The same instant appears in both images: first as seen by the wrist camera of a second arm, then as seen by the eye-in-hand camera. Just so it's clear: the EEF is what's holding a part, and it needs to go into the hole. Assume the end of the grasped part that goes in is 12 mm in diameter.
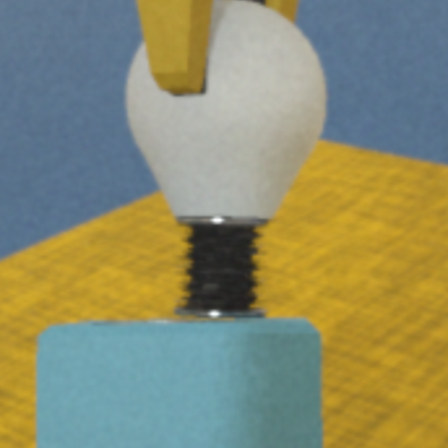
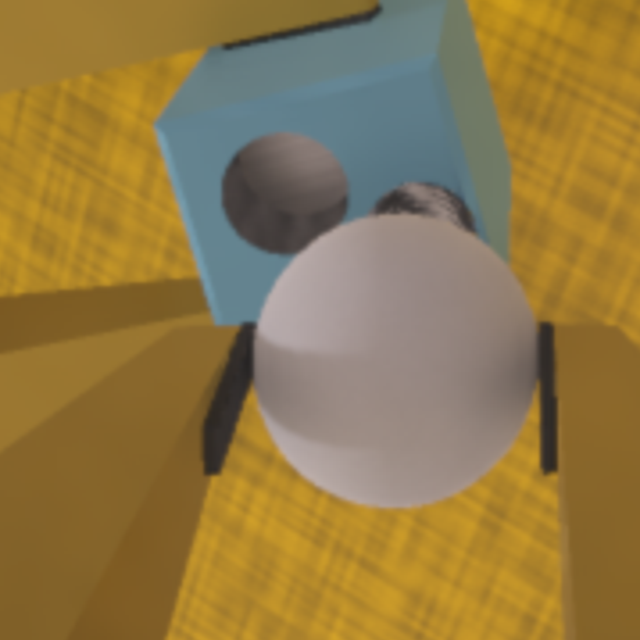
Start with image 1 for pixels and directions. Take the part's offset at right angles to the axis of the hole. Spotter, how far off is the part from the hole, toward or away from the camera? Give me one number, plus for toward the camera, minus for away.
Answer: -11.8 mm
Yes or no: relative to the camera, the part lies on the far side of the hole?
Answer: Yes
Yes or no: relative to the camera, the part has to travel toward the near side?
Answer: Yes
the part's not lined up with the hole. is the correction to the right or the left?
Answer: to the left
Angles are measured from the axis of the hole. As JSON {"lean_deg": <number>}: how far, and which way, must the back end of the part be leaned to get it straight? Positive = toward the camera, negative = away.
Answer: {"lean_deg": -2}
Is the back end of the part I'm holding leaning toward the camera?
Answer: Yes.
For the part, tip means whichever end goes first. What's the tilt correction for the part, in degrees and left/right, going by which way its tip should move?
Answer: 2° right
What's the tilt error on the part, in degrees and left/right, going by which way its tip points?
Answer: 2° left
